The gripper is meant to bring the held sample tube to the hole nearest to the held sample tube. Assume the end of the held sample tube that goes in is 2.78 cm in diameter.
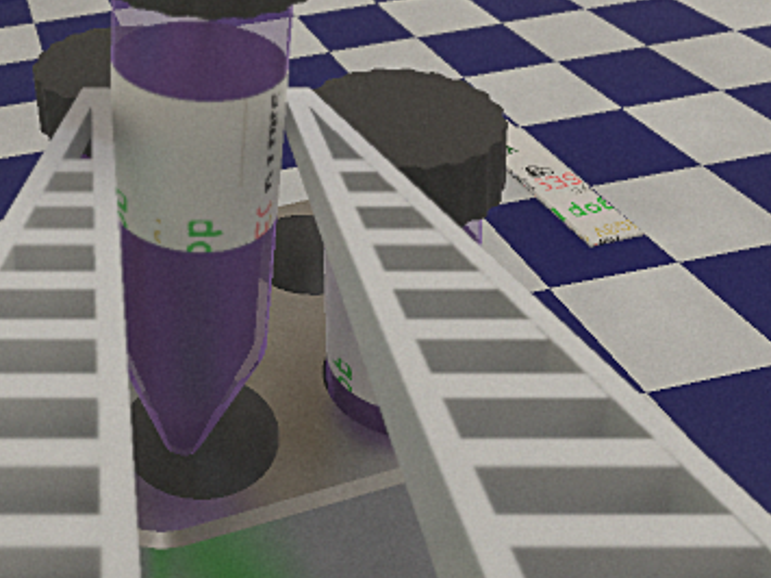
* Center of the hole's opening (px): [199, 431]
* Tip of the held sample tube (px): [182, 439]
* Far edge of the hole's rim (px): [193, 373]
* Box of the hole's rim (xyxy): [121, 373, 279, 499]
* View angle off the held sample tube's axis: 44°
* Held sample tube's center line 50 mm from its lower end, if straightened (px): [161, 207]
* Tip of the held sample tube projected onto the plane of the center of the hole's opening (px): [182, 447]
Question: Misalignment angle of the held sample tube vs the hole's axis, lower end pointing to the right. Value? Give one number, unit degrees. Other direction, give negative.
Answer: -6
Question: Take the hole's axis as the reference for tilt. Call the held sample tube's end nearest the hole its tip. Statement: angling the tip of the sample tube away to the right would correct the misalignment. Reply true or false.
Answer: true
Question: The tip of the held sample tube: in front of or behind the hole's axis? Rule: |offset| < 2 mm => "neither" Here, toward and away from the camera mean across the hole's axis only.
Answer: In front
